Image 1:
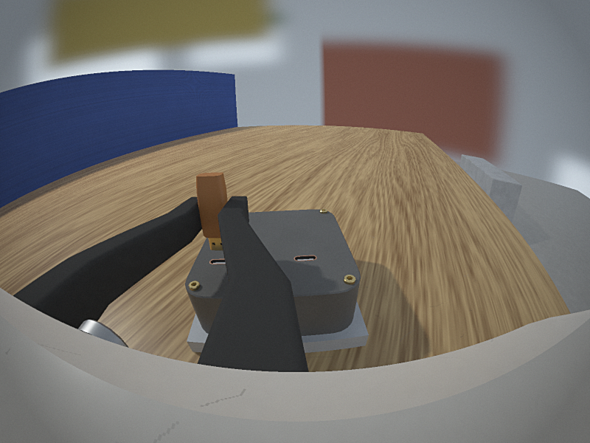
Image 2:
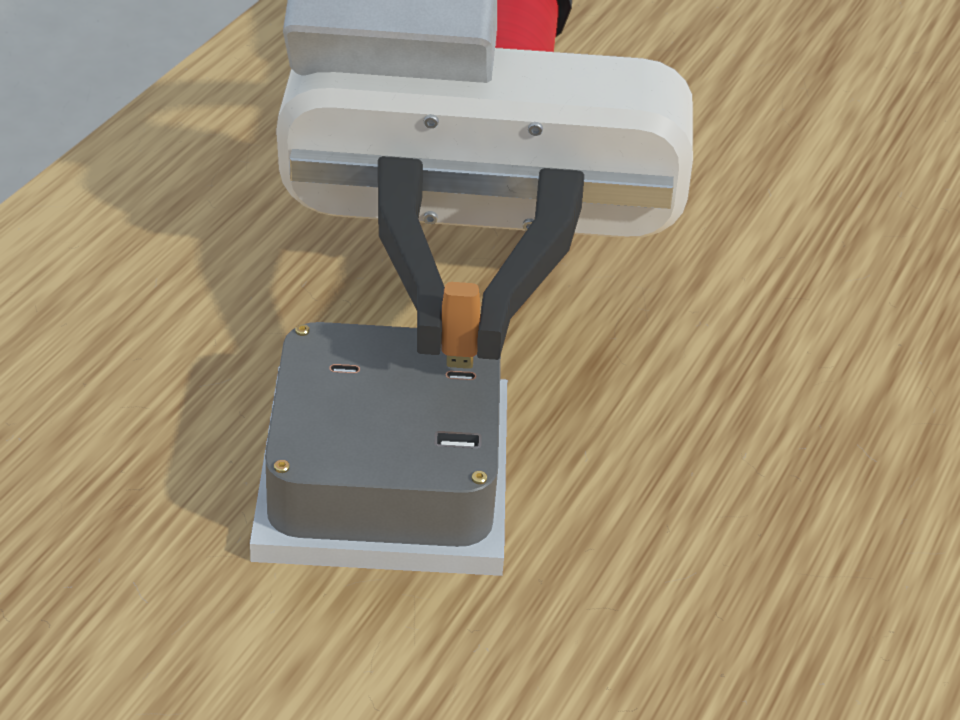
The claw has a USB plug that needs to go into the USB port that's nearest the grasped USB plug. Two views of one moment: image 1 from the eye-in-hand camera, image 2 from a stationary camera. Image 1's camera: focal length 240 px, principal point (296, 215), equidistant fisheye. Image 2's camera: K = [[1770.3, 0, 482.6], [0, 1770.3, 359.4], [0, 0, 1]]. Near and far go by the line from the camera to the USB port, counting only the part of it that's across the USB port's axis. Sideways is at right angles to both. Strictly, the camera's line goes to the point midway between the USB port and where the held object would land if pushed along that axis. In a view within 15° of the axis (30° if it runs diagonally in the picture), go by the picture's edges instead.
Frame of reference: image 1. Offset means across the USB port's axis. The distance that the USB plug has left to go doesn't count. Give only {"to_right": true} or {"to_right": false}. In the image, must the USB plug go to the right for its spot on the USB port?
{"to_right": false}

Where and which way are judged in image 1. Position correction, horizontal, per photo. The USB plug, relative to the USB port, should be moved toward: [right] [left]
Left

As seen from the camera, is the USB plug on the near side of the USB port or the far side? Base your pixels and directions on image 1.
far

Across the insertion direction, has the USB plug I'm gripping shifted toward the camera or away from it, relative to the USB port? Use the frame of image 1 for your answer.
It has shifted away from the camera.

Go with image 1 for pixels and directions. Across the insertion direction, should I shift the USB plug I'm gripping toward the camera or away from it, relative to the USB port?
I should shift it toward the camera.

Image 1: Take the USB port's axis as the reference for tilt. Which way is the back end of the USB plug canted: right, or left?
It's canted right.

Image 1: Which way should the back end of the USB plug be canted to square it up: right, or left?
It should be canted left.

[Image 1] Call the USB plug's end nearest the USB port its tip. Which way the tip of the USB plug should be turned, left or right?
It should be turned to the right.

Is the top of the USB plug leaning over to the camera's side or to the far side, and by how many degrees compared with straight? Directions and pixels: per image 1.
To the far side, 1.8 degrees.

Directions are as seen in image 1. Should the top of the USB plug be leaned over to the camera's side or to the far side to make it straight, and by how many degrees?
To the camera's side, 1.8 degrees.

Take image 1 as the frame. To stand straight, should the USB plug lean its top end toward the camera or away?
toward
